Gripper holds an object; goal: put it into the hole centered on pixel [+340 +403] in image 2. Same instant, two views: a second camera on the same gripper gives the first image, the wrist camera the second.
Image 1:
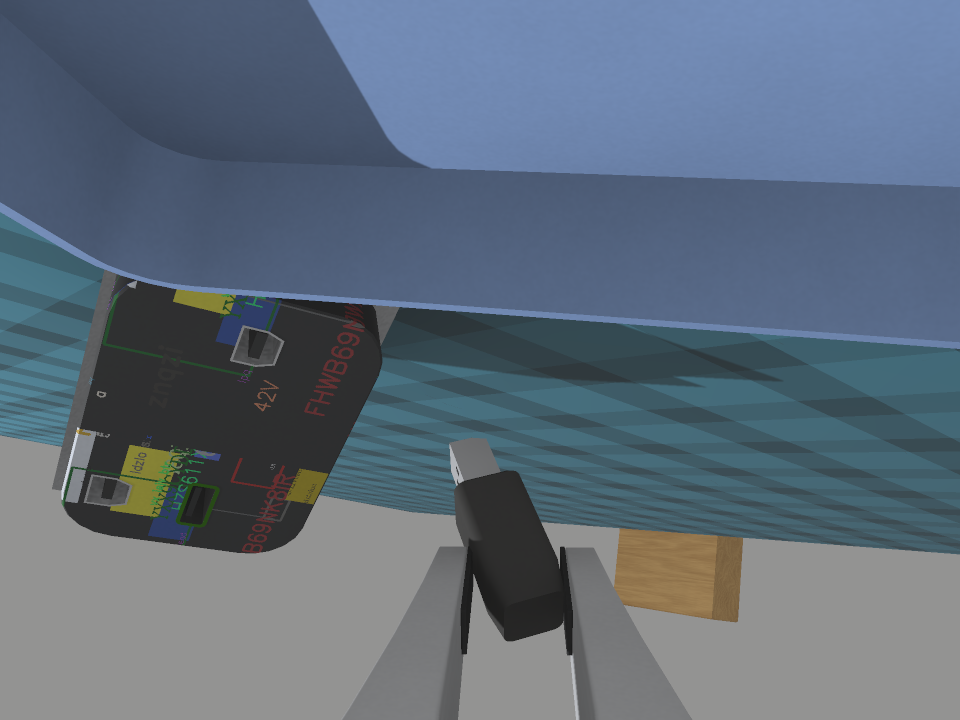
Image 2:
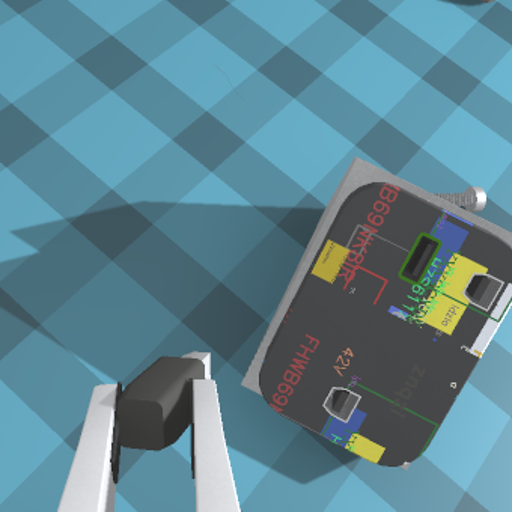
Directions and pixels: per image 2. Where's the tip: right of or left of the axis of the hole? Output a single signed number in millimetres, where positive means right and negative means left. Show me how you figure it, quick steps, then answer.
Tip at (197, 366), hole at (340, 403)
Gap along the axis ≈ 19.6 mm
Pushed straight in, it lands at (210, 344)
Its miss has a component of 140.8 px left
Scale that way ≈ 3.5 px/mm
Offset = 140.8 / 3.5 = 40.2 mm
Answer: -40.2
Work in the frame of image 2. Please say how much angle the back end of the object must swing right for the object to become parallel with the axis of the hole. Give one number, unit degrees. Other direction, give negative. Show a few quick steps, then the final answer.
Tip at (197, 366)
30 mm back along its center line: (154, 410)
If it were straight, that would be at (169, 410)
The difference has a component of 15.0 px left
At about 4.54 px/mm, that's 15.0 / 4.54 = 3.3 mm
Its back end leans asin(3.3 / 30) = 6° that way, so its tip points right
Answer: 6
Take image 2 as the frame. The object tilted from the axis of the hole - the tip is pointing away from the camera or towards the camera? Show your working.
Tip at (197, 366)
30 mm back along its center line: (154, 410)
If it were straight, that would be at (169, 410)
The difference has a component of 4.1 px away from the camera
At about 4.3 px/mm, that's 4.1 / 4.3 = 1.0 mm
Its back end leans asin(1.0 / 30) = 2° that way, so its tip points towards the camera
Answer: towards
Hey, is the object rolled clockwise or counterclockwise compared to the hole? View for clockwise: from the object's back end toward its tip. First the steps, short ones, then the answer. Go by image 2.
Across its tip, its midline runs from (183, 365) to (210, 367)
Matched to the hole, that would run from (185, 359) to (209, 373)
So it's rolled about 27° counterclockwise
Answer: counterclockwise
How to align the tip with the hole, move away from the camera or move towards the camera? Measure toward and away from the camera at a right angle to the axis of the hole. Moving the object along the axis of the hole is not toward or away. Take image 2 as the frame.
away
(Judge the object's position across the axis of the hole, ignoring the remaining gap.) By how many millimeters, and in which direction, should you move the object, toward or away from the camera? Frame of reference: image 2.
6.4 mm away from the camera
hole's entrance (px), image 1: (258, 348)
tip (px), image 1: (468, 452)
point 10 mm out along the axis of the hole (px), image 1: (256, 382)
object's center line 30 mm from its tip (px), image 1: (518, 577)
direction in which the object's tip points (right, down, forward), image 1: [-0.29, -0.61, 0.74]
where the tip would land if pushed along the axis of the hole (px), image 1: (452, 385)
